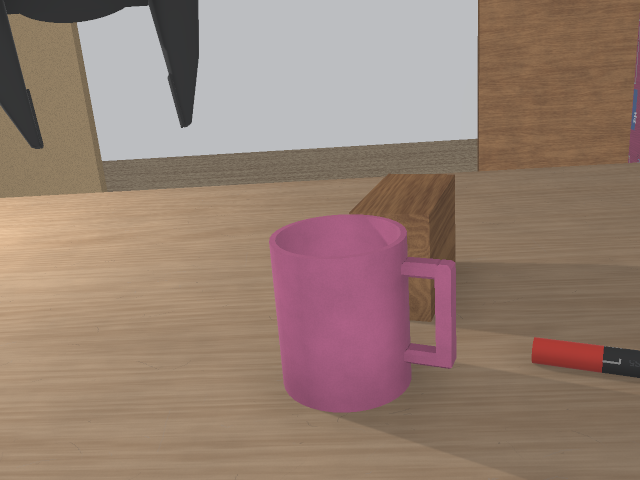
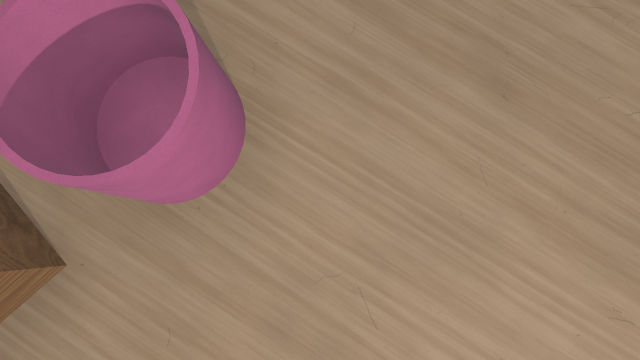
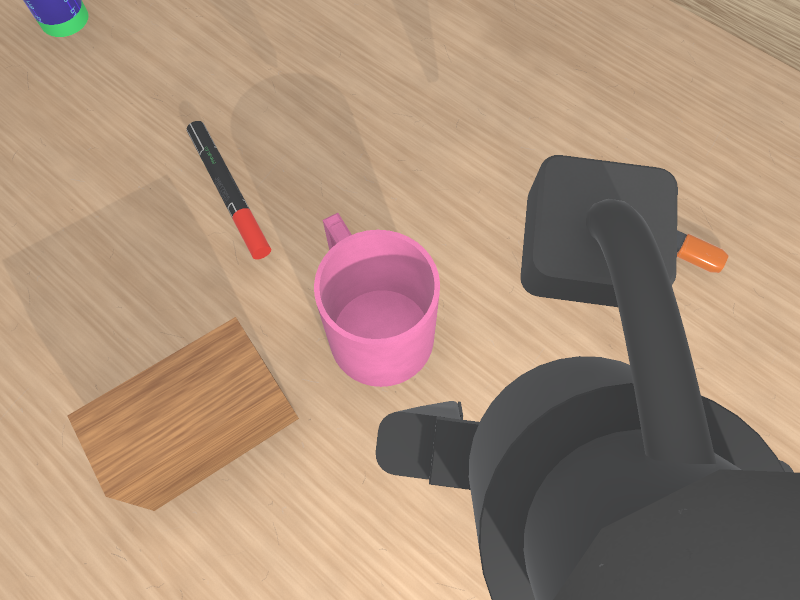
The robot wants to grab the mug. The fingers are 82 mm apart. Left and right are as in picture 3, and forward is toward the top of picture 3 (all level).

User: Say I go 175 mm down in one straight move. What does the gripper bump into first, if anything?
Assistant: The table
